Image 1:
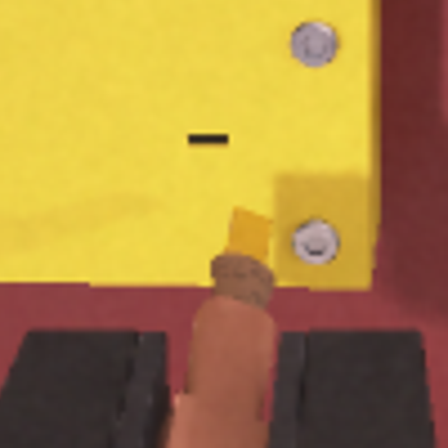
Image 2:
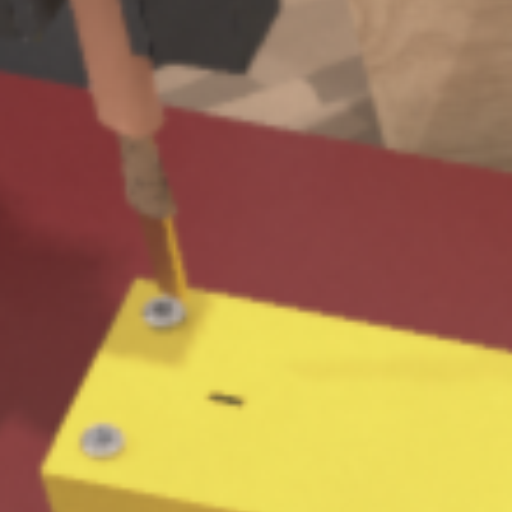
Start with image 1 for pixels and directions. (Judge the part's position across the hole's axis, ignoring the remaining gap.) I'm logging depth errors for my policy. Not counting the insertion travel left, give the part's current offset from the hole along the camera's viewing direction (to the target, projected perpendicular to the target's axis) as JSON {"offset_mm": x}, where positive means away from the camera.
{"offset_mm": 1.7}
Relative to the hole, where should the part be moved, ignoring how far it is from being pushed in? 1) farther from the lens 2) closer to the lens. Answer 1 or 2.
2
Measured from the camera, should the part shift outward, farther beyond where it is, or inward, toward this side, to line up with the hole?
Inward
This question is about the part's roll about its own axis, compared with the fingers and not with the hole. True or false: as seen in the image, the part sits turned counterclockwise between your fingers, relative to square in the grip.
False
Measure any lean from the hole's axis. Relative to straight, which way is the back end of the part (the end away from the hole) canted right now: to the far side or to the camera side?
Far side
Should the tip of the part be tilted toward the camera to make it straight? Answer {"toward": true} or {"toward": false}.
{"toward": false}
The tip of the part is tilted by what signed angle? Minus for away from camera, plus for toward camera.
+2°
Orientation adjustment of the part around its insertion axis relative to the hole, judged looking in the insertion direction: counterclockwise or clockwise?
counterclockwise
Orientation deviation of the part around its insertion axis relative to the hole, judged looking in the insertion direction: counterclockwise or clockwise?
clockwise
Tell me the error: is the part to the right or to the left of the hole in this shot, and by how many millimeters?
To the right, 6.7 millimeters
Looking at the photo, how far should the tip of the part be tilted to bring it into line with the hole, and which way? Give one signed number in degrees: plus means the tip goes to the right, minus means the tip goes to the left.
3°
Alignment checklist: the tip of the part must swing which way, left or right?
right
